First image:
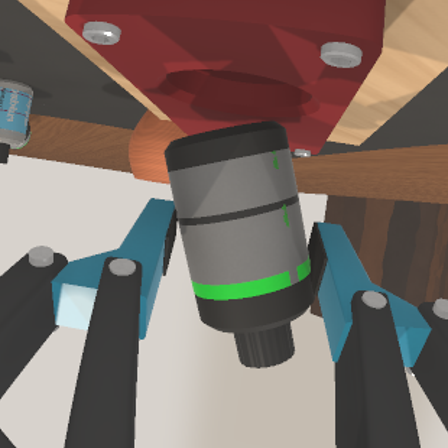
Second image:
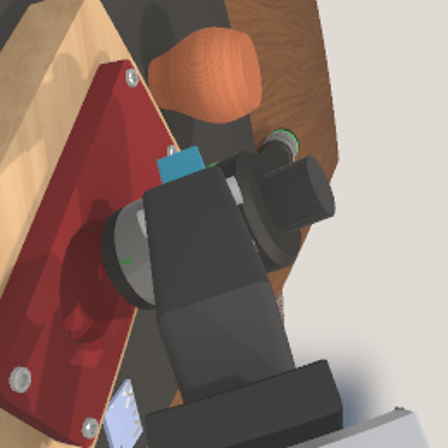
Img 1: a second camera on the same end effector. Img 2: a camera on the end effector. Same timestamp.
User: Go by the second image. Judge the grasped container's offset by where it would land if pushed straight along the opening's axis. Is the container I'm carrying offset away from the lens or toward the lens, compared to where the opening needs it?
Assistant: It's offset away from the lens.
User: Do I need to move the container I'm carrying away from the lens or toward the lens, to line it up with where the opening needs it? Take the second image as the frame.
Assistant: I need to move it toward the lens.
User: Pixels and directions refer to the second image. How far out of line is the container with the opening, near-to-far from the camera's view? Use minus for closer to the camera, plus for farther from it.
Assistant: +8.0 mm
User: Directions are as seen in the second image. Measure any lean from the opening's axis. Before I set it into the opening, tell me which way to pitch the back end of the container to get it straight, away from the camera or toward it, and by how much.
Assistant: Away from the camera by 12°
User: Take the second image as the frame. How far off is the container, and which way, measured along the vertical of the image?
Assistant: 6.9 mm toward the top
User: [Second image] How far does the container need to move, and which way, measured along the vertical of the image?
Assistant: 6.9 mm toward the bottom
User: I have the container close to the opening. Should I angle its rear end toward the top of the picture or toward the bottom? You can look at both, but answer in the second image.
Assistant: Bottom
